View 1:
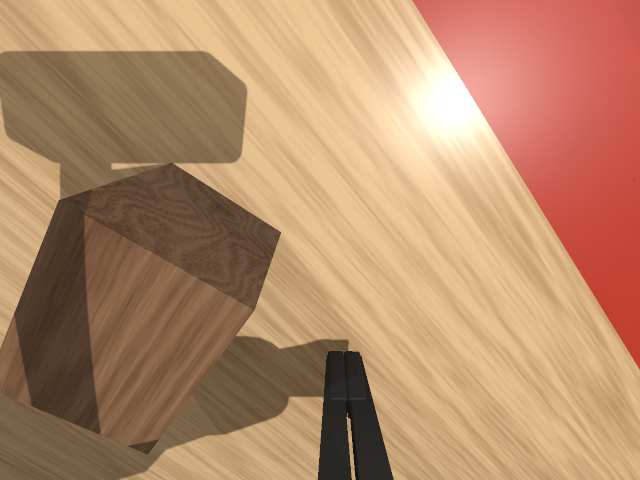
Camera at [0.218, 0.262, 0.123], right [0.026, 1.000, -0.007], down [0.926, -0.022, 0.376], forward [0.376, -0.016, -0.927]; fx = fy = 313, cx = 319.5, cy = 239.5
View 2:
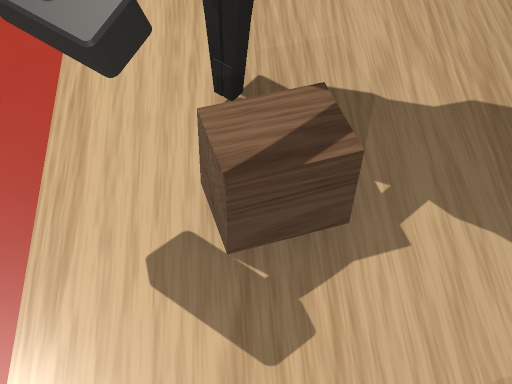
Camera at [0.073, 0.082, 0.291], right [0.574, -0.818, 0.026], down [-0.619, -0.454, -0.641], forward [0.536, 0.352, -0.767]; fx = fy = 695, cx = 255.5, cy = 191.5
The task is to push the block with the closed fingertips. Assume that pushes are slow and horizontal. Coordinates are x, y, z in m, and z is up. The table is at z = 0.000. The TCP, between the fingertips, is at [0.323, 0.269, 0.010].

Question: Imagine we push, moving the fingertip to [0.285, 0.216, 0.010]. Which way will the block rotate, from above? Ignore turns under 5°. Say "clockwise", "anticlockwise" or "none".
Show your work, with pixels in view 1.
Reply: The push goes from [343, 359] to [215, 290].
In view 1, it goes mostly left.
The center of mass is at [160, 295]. Projected to the push's height, it's at [182, 270].
The push's line passes through the center of mass.
Pushing left, through the center of mass, slides it with almost no turn.
Answer: none

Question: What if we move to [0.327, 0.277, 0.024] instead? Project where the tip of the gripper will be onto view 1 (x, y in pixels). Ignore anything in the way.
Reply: [365, 390]

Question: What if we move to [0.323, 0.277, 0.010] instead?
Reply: [360, 359]
